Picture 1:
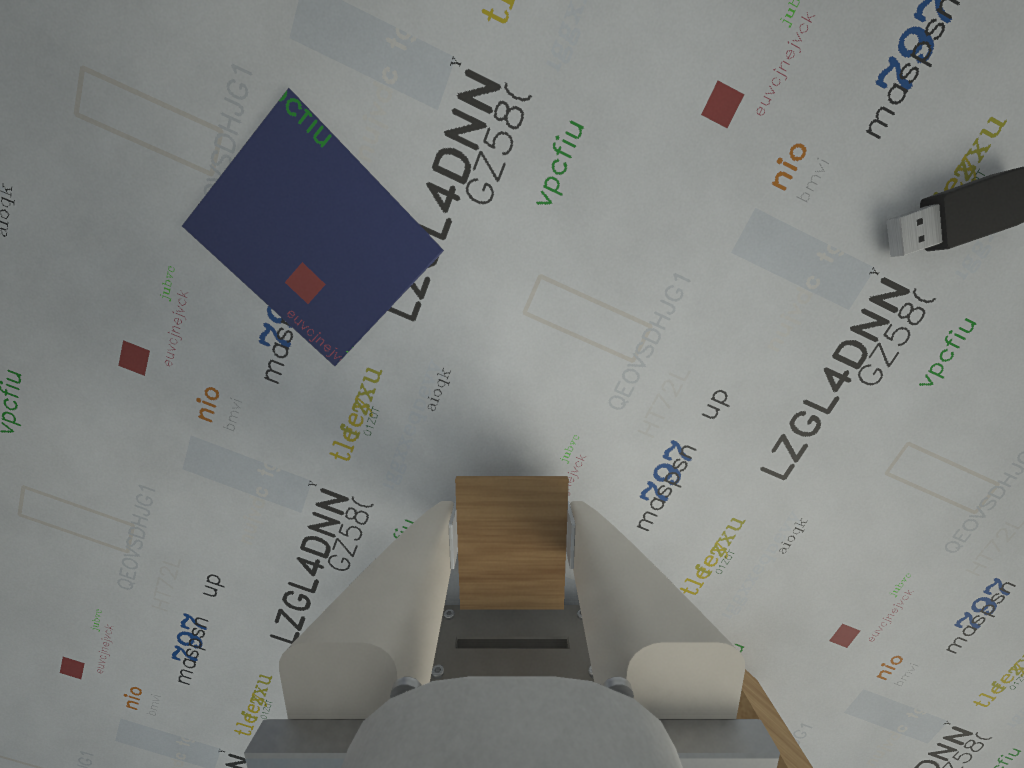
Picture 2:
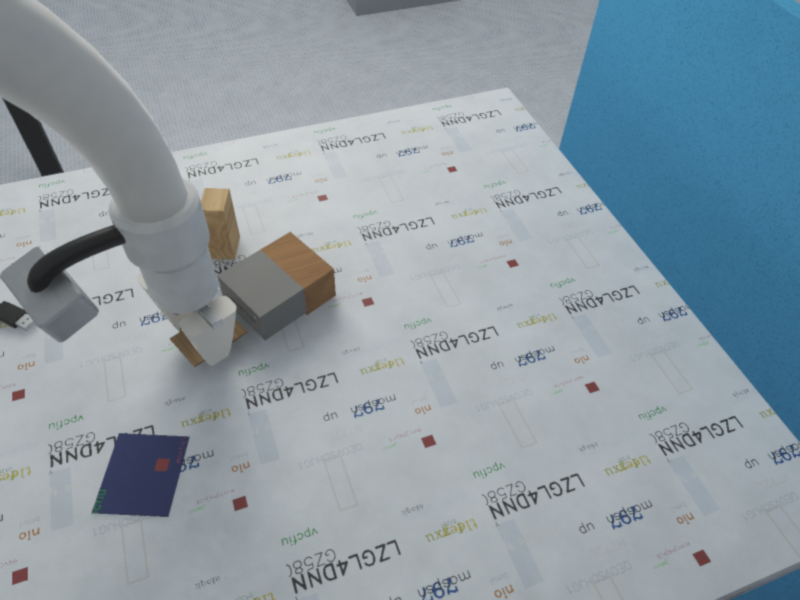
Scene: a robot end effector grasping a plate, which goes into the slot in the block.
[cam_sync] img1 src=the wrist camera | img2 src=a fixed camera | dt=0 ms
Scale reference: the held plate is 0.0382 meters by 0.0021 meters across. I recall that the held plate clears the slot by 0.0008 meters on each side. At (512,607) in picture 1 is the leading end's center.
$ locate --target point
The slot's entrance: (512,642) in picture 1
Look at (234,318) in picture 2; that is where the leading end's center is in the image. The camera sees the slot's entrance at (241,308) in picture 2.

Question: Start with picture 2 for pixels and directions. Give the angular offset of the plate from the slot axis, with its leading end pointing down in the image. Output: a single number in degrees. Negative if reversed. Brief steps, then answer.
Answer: Leading end at (234,318)
50 mm back along its center line: (184,350)
If it were straight, that would be at (184,350)
The difference has a component of 0.0 px up in the image
At about 1.2 px/mm, that's 0.0 / 1.2 = 0.0 mm
Its rear end leans asin(0.0 / 50) = 0° that way
Final answer: 0
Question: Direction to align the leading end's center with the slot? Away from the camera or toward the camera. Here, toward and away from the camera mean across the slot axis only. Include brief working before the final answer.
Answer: Picture 2: leading end at (234,318), slot at (241,308)
Picture 1: leading end at (512,607), slot at (512,642)
Let g be the gap along the axis, d the offset away from picture 2's camera, and s the offset downward in picture 2
s ≈ 4.0 mm
In picture 2 it looks 9.6 mm out along the axis: 0.96 g + 0.27 d = 9.6
In picture 1 it looks -0.1 mm across the axis (right is positive): 0.6 d - 0.8 s = -0.1
Solving: g = 8.5 mm, d = 5.2 mm
Final answer: toward
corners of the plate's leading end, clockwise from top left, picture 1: (460,605), (563,605), (563,610), (460,610)
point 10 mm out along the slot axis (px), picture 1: (512,619)
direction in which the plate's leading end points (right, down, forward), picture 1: [0.00, 0.97, 0.23]
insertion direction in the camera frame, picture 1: [0.00, 0.97, 0.23]
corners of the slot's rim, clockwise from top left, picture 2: (227,294), (254,321), (255,323), (228,297)
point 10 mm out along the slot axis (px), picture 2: (231,315)
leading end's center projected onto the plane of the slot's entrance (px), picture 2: (242,313)
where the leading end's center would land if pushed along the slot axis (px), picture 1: (512,626)
